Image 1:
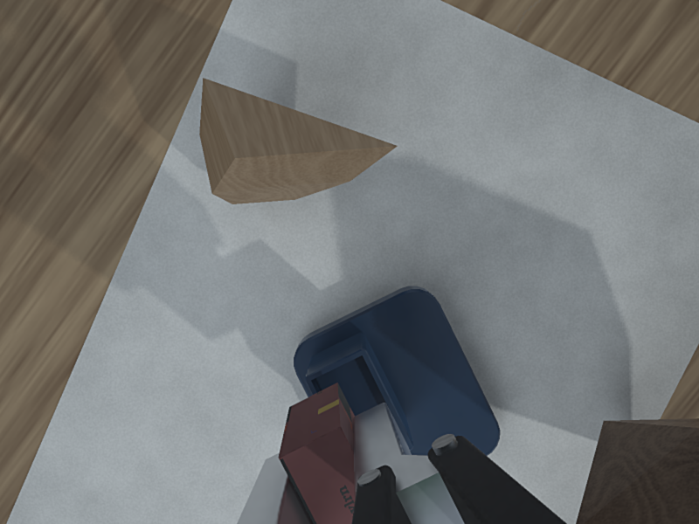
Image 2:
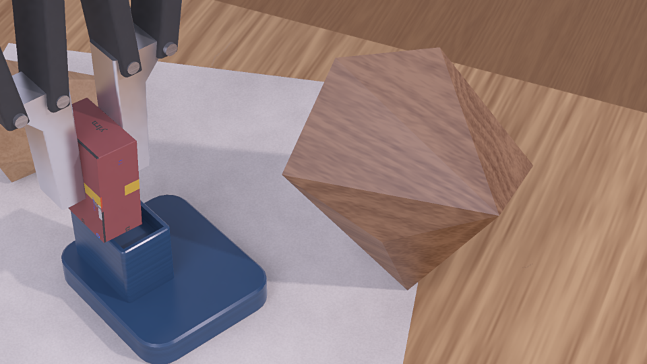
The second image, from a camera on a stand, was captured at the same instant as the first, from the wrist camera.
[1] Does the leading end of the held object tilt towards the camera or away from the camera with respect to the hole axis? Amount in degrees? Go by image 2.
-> Towards, 1 degree

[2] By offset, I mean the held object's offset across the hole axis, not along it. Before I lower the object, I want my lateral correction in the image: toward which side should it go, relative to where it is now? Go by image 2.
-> The right.

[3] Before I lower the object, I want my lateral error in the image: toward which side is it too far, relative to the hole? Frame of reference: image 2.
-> The left.

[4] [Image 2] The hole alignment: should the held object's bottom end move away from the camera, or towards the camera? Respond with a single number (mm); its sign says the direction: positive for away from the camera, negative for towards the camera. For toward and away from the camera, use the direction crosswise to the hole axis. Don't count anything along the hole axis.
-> 5.3

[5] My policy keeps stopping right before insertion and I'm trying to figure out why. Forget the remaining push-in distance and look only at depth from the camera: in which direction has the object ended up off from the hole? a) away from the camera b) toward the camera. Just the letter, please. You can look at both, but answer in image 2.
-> b

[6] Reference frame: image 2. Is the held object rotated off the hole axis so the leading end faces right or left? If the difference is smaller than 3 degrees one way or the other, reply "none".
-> none

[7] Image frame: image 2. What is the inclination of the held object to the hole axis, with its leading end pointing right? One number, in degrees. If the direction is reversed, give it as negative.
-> -2
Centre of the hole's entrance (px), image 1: (359, 413)
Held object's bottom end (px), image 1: (336, 439)
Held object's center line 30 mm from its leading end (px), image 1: (338, 484)
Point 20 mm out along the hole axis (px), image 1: (360, 438)
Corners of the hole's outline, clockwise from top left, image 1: (310, 380), (362, 355), (407, 445), (356, 470)
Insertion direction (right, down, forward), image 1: [0.00, -0.08, 1.00]
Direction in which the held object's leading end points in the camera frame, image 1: [-0.04, -0.05, 1.00]
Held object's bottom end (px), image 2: (99, 211)
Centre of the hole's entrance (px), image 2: (118, 214)
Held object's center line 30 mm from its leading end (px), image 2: (93, 145)
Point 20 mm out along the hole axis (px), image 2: (113, 172)
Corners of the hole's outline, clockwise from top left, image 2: (74, 201), (114, 180), (164, 226), (123, 249)
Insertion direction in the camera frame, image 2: [-0.01, 0.73, 0.68]
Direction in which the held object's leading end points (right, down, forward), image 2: [-0.04, 0.75, 0.65]
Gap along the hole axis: 7.8 mm
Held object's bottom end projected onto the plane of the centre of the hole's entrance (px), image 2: (101, 226)
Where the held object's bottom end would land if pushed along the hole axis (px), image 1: (337, 429)

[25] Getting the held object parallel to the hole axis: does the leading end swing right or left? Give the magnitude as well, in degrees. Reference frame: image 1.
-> Right, 2 degrees

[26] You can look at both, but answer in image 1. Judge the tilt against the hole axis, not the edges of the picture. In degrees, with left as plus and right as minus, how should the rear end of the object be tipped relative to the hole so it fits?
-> +2°
